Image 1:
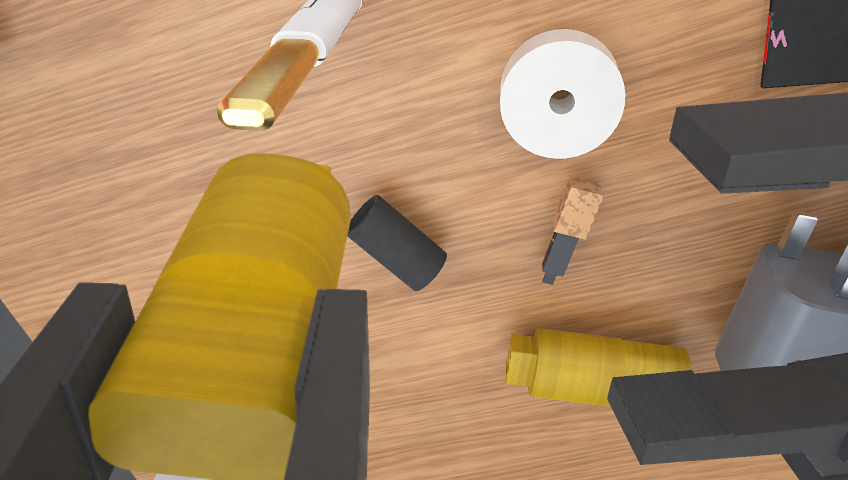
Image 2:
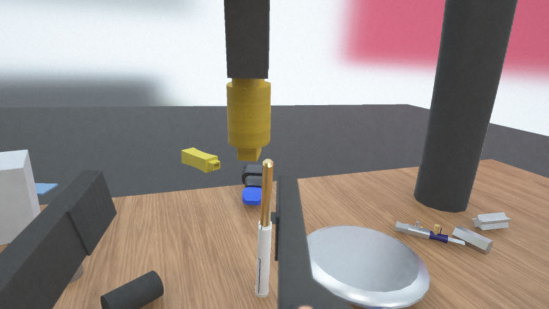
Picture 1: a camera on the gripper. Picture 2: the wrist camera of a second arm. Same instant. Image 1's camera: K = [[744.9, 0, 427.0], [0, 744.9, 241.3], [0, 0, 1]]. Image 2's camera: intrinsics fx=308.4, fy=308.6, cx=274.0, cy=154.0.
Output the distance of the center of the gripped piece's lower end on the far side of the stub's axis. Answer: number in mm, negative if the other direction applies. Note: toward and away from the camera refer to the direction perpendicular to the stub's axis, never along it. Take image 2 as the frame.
-9.3
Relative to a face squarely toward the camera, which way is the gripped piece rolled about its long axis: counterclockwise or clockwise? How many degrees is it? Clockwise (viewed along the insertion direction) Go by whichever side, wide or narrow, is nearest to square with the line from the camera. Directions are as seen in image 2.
Clockwise, 12°
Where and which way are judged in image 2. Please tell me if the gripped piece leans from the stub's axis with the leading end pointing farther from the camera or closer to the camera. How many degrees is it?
Farther, 4°
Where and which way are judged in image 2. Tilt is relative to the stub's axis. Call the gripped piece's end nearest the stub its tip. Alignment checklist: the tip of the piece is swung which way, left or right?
right
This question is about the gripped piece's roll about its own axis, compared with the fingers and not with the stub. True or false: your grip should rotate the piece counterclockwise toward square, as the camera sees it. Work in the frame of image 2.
True
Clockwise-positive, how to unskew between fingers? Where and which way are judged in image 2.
-7°
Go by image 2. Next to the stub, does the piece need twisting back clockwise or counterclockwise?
counterclockwise
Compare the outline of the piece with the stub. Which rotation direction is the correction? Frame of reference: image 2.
Counterclockwise
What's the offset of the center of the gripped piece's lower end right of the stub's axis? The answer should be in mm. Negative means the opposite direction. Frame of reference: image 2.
-10.8
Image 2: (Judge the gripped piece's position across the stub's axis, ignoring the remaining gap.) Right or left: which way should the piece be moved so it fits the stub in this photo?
right
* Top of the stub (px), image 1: (243, 117)
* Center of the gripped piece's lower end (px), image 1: (288, 184)
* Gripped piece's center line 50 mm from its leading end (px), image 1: (223, 365)
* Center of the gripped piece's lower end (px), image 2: (249, 155)
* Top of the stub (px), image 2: (268, 161)
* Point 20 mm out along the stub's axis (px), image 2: (269, 128)
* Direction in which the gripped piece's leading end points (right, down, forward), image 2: [-0.02, 0.92, 0.39]
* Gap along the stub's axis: 6.2 mm
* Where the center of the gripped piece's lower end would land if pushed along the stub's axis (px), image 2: (249, 165)
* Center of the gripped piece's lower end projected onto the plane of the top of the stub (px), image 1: (296, 170)
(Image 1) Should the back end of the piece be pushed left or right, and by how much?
Left, 4°
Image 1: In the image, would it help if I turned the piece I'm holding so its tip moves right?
Yes
